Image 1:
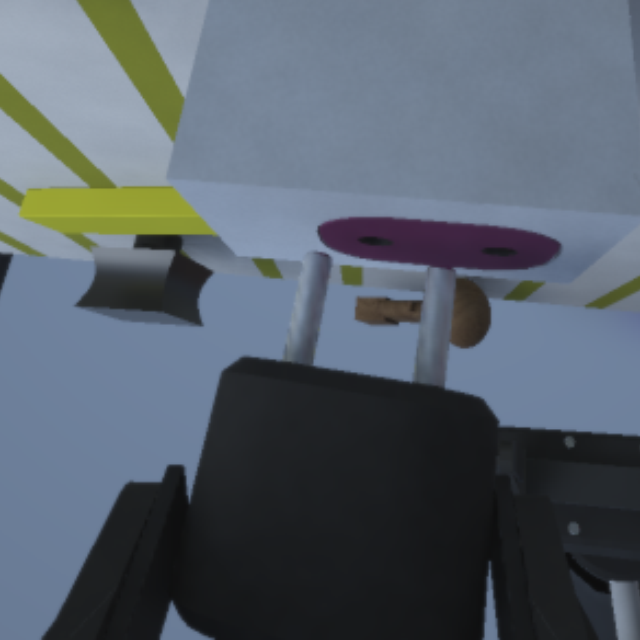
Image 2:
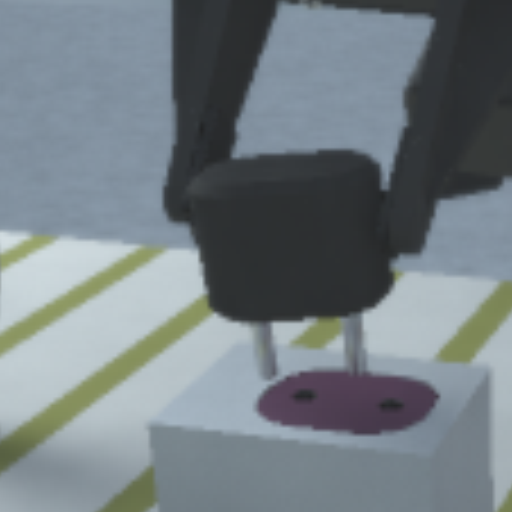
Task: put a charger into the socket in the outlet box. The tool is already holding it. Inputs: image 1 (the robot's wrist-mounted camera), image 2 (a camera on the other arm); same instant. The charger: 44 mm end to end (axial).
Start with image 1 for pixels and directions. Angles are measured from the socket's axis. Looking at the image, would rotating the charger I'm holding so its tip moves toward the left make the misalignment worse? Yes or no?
No

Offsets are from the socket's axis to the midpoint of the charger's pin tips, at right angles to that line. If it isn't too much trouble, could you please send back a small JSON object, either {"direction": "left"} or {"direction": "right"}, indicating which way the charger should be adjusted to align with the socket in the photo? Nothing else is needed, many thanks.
{"direction": "right"}

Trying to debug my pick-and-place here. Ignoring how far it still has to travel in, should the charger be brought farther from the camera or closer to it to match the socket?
Farther

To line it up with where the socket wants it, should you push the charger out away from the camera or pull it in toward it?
Push out
